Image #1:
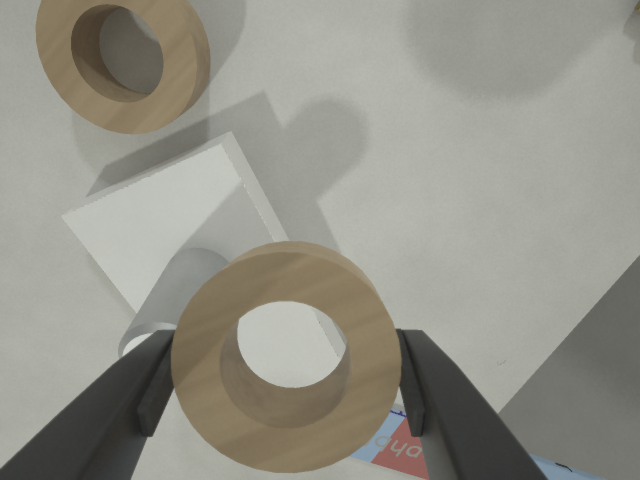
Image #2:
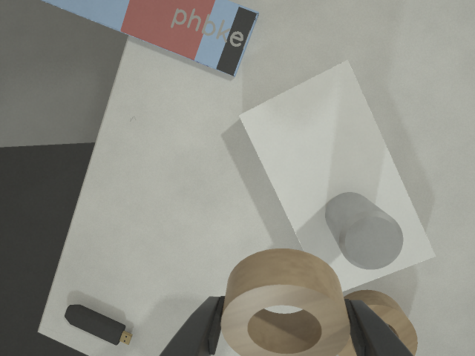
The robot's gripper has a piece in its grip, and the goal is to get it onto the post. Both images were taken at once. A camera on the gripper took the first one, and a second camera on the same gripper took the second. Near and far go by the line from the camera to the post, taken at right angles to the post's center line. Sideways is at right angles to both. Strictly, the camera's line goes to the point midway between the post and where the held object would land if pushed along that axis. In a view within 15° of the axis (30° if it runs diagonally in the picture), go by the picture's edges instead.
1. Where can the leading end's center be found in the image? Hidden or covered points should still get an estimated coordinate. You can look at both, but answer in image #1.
[292, 335]
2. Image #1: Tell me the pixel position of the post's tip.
[162, 364]
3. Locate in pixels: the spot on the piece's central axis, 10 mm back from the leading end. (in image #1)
[289, 351]
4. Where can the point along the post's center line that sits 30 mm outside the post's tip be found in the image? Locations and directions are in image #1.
[116, 464]
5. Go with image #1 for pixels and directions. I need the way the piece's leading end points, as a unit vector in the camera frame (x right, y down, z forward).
[0.01, -0.12, 0.99]
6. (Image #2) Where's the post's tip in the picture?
[372, 242]
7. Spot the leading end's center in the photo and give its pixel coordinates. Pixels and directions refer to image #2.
[282, 291]
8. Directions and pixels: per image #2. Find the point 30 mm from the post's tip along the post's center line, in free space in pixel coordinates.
[398, 273]
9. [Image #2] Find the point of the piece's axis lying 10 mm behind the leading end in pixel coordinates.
[283, 312]
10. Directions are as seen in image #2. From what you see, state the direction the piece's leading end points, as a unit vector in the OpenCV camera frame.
[0.10, -0.47, 0.88]
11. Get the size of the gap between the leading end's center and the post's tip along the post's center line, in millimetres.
9.2
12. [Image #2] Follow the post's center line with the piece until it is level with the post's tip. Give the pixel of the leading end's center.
[282, 281]
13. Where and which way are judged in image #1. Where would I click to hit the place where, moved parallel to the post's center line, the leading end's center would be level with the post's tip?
[294, 312]
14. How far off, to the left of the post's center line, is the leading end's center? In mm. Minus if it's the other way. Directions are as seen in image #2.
40.3
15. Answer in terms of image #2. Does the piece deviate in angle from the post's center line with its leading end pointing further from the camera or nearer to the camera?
nearer
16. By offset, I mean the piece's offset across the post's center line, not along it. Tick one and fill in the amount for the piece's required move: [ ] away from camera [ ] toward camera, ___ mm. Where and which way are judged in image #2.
Toward camera, 5.0 mm
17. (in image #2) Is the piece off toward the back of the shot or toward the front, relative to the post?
Toward the back
